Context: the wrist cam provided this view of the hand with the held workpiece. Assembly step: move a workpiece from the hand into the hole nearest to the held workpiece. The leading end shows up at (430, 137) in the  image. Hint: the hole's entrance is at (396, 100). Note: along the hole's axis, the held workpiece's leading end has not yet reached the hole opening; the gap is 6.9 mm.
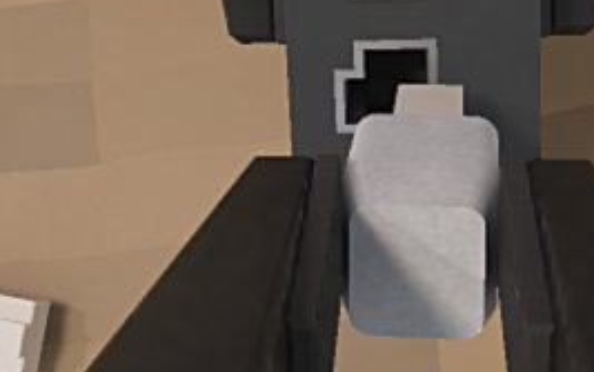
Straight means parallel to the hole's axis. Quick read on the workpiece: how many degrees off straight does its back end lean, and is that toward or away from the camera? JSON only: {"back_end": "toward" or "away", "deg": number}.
{"back_end": "toward", "deg": 5}
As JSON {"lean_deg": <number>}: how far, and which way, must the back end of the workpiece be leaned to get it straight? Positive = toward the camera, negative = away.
{"lean_deg": -5}
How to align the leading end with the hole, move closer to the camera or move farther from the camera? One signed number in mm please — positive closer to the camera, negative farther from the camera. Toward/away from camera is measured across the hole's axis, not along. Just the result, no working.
+1.7
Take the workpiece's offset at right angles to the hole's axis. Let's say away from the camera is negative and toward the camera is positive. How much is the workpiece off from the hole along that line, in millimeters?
-1.7 mm
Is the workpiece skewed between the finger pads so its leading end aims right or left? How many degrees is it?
right, 2 deg
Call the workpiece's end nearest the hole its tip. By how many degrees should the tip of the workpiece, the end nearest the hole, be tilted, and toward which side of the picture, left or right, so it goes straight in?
3° to the left
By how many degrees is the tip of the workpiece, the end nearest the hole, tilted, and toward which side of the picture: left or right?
3° to the right
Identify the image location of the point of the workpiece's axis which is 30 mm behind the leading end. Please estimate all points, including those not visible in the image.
(419, 241)
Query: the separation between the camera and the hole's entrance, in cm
16.7 cm
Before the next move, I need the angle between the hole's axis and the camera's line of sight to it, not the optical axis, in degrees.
21 deg
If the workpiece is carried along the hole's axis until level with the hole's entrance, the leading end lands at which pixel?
(429, 113)
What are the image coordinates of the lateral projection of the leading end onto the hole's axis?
(396, 123)
